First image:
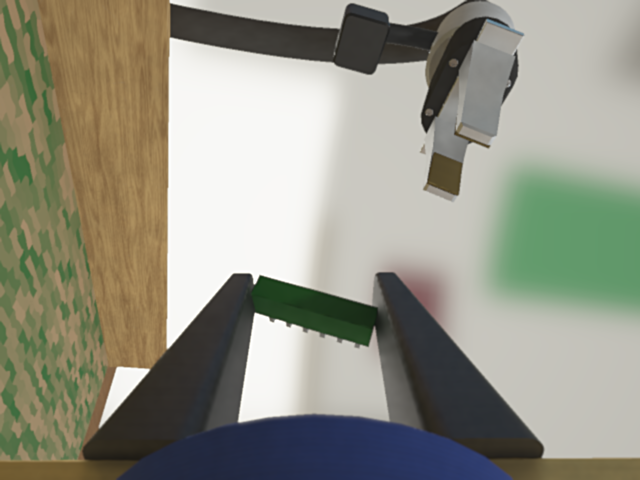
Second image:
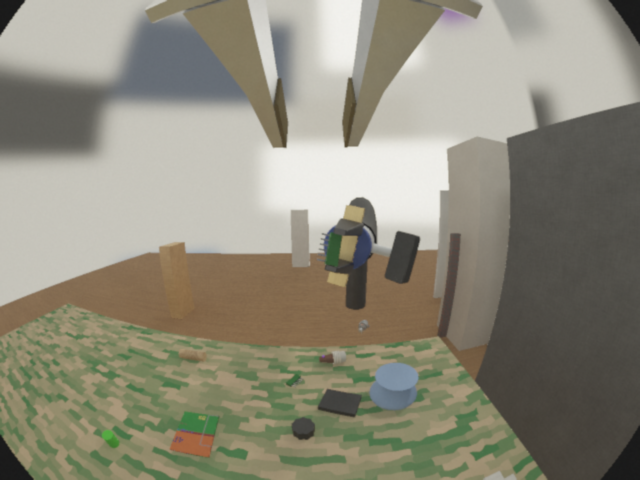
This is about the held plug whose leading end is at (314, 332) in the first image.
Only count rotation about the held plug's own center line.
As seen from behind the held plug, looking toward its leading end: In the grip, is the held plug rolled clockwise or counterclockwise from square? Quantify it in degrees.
Clockwise, 18 degrees
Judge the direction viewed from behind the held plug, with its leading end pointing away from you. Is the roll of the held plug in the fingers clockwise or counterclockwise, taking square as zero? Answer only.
Clockwise
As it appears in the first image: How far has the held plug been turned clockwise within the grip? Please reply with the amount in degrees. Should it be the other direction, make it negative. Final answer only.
18
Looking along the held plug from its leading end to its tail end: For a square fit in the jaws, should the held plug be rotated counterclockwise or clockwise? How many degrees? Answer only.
Clockwise, 18 degrees
